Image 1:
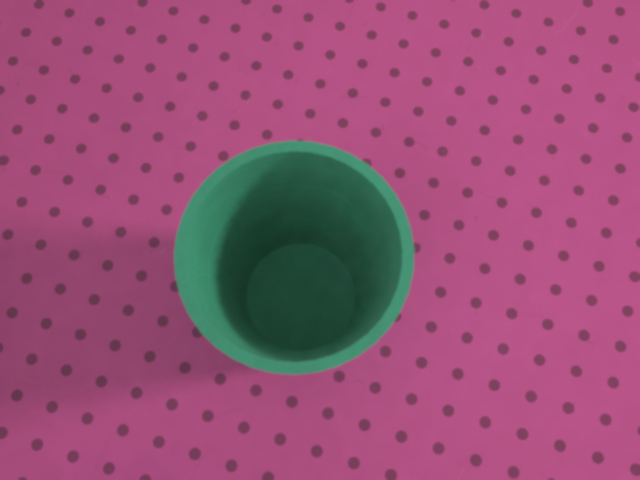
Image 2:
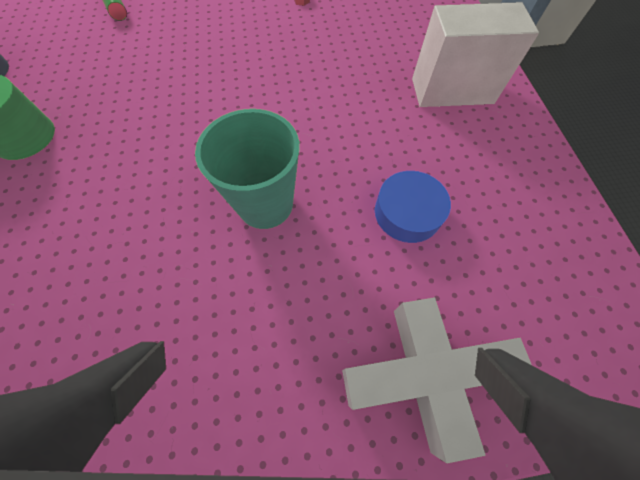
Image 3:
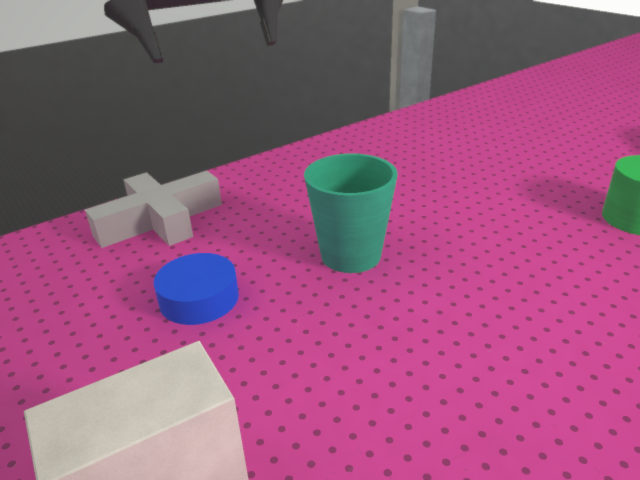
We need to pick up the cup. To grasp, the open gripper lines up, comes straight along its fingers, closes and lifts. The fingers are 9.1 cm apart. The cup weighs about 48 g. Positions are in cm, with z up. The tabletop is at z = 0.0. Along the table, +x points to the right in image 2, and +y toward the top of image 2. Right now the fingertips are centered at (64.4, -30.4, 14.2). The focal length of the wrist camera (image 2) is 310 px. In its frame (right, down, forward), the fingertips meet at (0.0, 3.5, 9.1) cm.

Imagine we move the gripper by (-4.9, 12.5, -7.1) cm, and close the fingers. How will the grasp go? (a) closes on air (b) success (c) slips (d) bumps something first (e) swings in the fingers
b

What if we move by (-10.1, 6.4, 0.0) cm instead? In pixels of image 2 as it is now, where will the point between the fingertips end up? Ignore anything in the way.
(52, 178)

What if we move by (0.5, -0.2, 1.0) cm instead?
(338, 365)

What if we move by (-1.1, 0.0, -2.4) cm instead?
(288, 362)

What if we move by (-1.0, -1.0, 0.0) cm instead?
(283, 397)
